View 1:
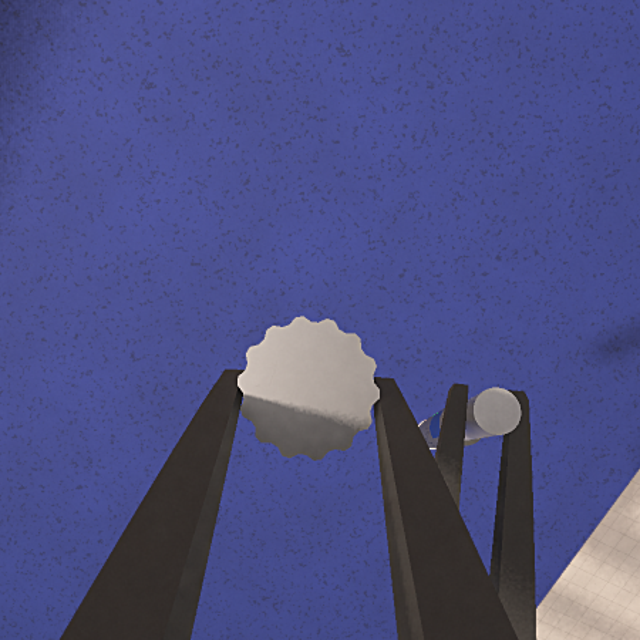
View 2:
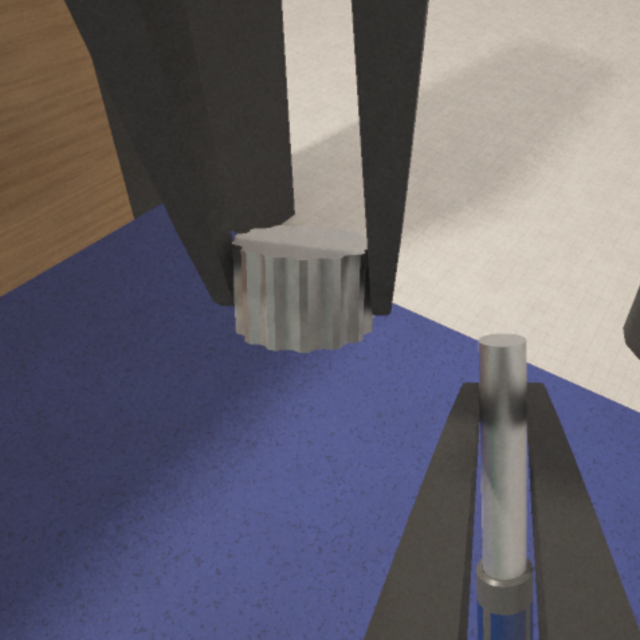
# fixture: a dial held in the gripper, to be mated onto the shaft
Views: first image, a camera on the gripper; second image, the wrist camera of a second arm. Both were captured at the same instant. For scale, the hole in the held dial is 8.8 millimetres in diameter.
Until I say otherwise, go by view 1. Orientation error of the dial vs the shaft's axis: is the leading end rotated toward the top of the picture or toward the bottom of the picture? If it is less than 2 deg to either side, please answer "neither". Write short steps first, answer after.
Leading end at (308, 385)
10 mm back along its center line: (308, 386)
If it were straight, that would be at (303, 379)
The difference has a component of 7.3 px toward the bottom of the picture
At about 5.97 px/mm, that's 7.3 / 5.97 = 1.2 mm
Its tail end leans asin(1.2 / 10) = 7° that way, so its leading end points toward the top of the picture
Final answer: up
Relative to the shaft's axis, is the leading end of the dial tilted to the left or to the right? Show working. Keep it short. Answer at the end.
Leading end at (308, 385)
10 mm back along its center line: (308, 386)
If it were straight, that would be at (303, 379)
The difference has a component of 5.1 px to the right
At about 5.91 px/mm, that's 5.1 / 5.91 = 0.9 mm
Its tail end leans asin(0.9 / 10) = 5° that way, so its leading end points to the left
Final answer: left
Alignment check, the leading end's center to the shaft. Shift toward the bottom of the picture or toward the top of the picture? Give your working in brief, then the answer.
Leading end at (308, 385), shaft at (497, 411)
Gap along the axis ≈ 2.8 mm
Pushed straight on, it lands at (310, 386)
Its miss has a component of 25.6 px toward the top of the picture
Scale that way ≈ 5.51 px/mm
Offset = 25.6 / 5.51 = 4.6 mm
Final answer: down
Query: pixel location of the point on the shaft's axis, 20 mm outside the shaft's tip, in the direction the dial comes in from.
(520, 402)
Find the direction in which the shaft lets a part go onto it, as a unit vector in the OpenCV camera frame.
[0.09, 0.25, 0.97]
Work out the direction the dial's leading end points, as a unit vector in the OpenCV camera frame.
[0.00, 0.13, 0.99]
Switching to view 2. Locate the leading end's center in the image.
(306, 325)
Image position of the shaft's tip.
(502, 339)
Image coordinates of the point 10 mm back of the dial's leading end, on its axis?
(306, 271)
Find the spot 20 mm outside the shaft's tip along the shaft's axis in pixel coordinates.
(501, 225)
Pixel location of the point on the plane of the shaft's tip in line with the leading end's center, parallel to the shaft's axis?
(307, 341)
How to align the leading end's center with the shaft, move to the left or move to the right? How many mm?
33.8 mm right
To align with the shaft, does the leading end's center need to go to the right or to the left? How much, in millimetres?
33.8 mm right
